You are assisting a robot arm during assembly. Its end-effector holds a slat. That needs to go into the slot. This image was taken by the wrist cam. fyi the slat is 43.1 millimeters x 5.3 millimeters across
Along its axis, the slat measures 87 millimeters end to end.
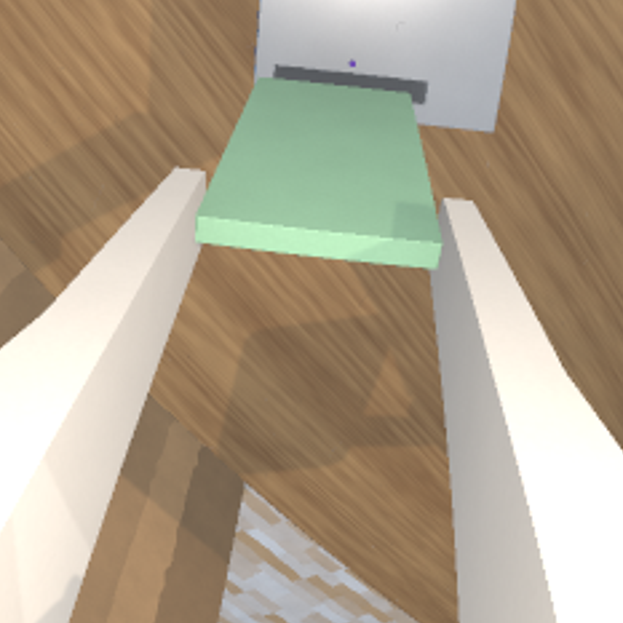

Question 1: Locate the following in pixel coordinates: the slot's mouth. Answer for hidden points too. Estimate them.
(350, 85)

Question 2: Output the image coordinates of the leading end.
(333, 93)

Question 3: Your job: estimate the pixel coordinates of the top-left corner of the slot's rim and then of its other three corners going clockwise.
(275, 65), (427, 82), (424, 104), (273, 88)

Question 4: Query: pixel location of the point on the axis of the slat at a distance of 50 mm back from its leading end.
(326, 161)

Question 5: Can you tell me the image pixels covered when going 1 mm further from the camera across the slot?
3.3

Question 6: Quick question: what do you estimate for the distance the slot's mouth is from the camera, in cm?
21.3 cm

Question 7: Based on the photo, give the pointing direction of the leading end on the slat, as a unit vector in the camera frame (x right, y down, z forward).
[0.09, -0.34, 0.94]

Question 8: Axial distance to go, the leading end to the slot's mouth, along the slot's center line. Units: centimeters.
Can't tell exactly at this size: roughly 0 to 1.5 cm. A closer look would settle it.

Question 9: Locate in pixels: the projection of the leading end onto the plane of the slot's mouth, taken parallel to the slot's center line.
(334, 86)

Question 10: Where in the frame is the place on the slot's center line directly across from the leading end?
(349, 91)

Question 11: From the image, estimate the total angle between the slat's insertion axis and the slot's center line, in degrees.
0°
